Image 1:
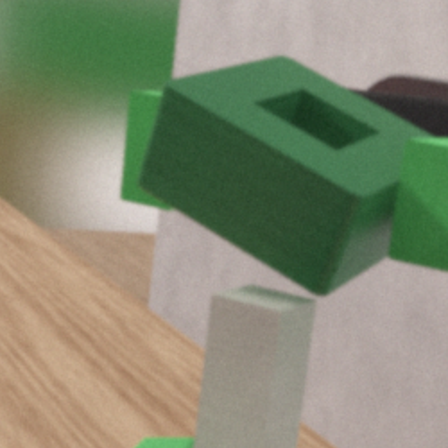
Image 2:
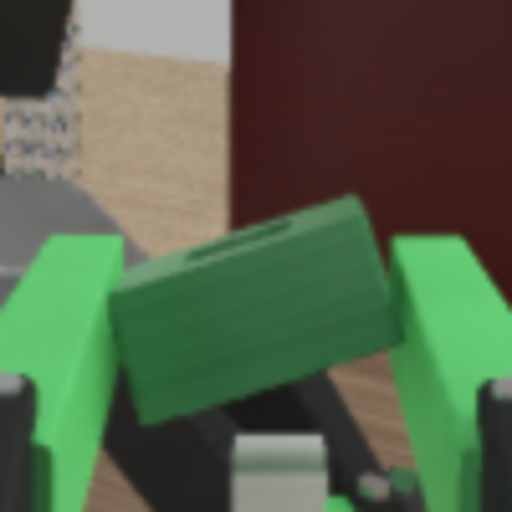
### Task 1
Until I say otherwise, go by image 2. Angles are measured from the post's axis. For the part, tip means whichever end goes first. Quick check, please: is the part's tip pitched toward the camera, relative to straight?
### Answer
Yes

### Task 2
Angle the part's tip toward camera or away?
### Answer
away

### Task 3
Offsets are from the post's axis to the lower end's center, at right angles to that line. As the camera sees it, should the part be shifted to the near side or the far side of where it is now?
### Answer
the far side

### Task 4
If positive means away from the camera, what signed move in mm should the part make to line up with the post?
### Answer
+1 mm

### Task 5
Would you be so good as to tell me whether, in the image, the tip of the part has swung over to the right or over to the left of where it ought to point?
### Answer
It has swung 18° over to the right.
